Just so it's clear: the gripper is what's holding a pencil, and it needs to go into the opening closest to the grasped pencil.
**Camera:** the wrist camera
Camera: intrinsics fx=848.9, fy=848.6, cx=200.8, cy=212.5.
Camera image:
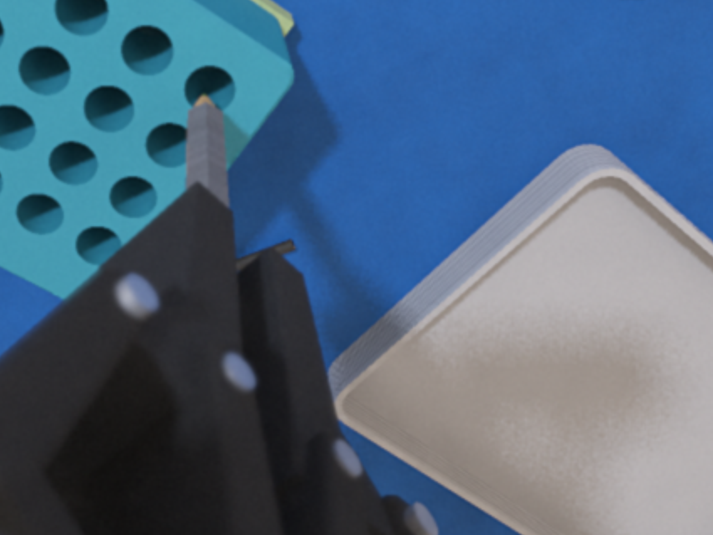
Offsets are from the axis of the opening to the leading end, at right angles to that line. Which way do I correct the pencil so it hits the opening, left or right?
right
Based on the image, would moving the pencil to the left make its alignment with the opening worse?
Yes
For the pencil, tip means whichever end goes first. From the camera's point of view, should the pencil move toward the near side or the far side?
Toward the near side.
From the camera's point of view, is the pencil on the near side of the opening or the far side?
The far side.
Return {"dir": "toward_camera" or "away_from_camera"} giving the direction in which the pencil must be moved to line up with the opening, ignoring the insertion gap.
{"dir": "toward_camera"}
